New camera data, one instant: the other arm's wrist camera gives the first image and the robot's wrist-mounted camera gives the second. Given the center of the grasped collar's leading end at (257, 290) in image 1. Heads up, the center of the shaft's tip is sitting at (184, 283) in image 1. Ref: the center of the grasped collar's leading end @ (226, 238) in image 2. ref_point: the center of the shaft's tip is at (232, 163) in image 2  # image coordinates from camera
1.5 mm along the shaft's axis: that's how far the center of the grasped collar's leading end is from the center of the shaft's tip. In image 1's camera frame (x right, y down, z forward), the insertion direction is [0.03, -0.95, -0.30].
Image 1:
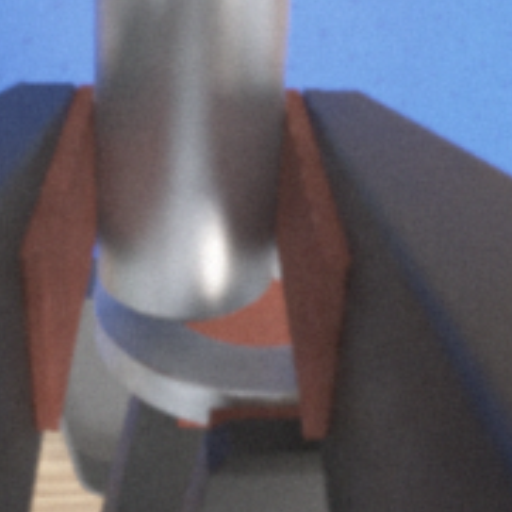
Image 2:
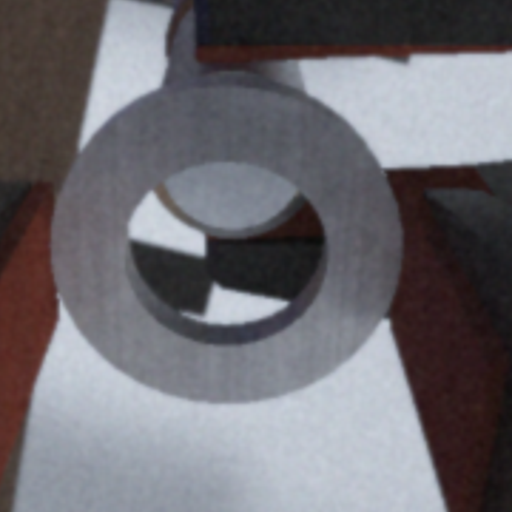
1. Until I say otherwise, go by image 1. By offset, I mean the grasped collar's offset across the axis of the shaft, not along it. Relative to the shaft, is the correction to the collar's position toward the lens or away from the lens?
Toward the lens

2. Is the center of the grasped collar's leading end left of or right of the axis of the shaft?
Right
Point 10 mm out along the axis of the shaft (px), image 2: (231, 198)
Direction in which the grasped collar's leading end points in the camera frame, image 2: [0.04, -0.29, 0.96]
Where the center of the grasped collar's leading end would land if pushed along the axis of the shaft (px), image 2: (226, 233)
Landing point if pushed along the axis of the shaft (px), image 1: (257, 280)
